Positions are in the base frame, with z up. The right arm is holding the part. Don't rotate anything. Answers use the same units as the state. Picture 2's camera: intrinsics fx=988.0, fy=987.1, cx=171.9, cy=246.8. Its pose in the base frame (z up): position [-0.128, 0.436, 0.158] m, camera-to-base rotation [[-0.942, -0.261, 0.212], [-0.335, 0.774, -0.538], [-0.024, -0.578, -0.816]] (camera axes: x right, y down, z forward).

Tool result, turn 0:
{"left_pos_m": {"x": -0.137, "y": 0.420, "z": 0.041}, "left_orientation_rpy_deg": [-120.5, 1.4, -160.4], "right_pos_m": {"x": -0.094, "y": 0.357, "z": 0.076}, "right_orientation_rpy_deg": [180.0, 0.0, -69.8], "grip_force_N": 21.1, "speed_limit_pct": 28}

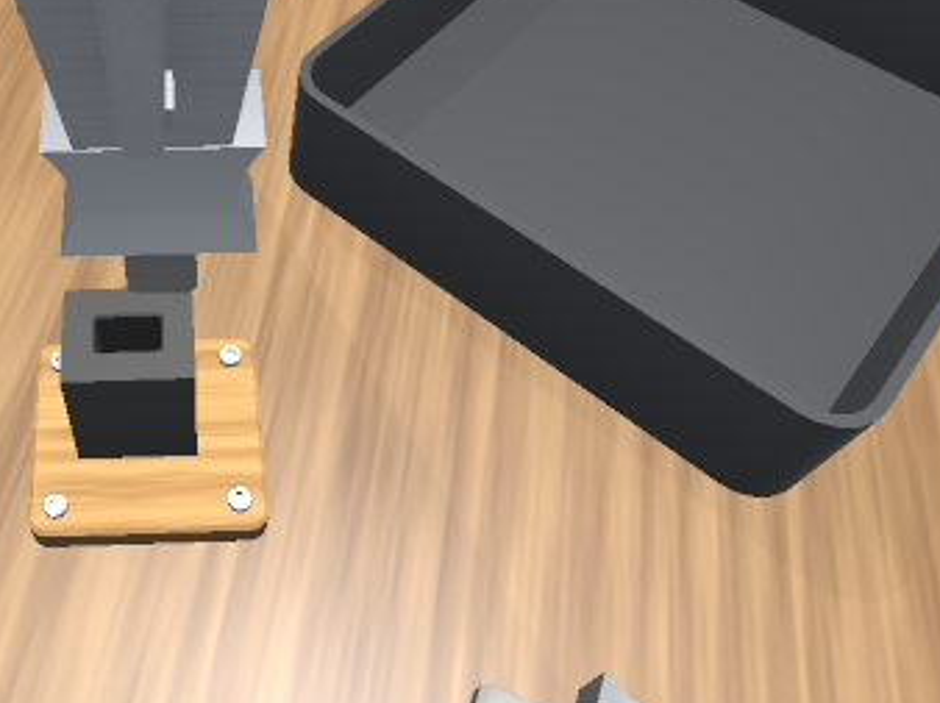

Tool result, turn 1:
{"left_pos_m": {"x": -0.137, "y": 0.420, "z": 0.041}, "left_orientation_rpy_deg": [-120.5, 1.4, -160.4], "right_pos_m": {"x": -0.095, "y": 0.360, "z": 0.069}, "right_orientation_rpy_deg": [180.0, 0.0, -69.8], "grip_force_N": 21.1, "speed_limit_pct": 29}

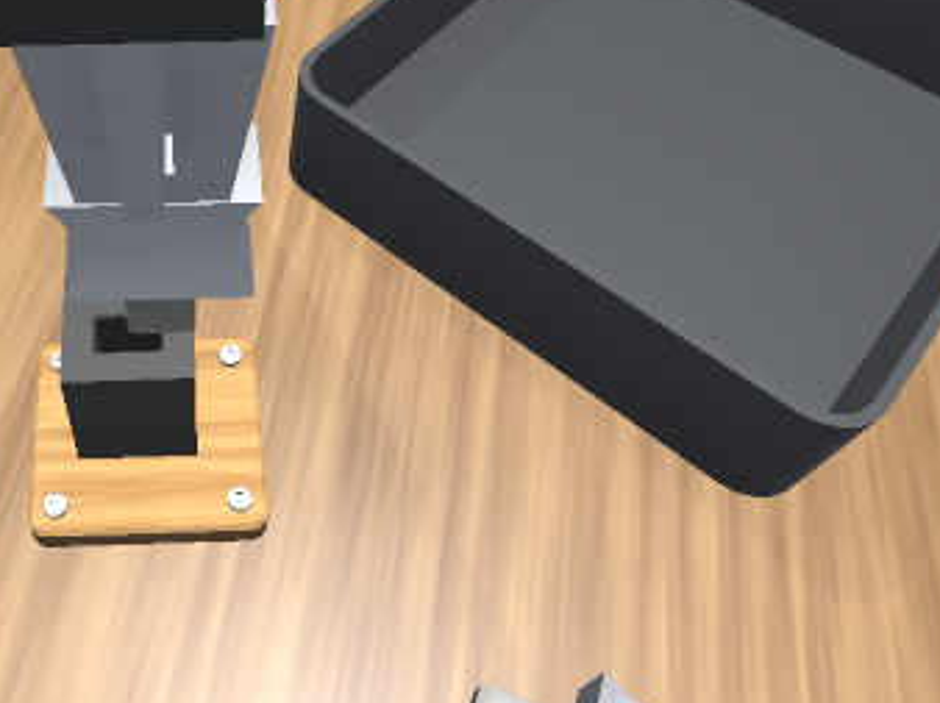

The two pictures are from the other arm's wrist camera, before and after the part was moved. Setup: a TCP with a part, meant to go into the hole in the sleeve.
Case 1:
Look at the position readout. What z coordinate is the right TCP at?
0.069
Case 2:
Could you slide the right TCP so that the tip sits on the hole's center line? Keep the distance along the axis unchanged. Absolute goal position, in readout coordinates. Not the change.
{"x": -0.087, "y": 0.358, "z": 0.069}
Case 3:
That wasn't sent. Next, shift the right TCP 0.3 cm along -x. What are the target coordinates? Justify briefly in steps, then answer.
Now at {"x": -0.095, "y": 0.360, "z": 0.069}
Move by {"x": -0.003, "y": 0.000, "z": 0.000}
x: -0.095 - 0.003 = -0.098
y: 0.360 + 0.000 = 0.360
z: 0.069 + 0.000 = 0.069
Answer: {"x": -0.098, "y": 0.360, "z": 0.069}
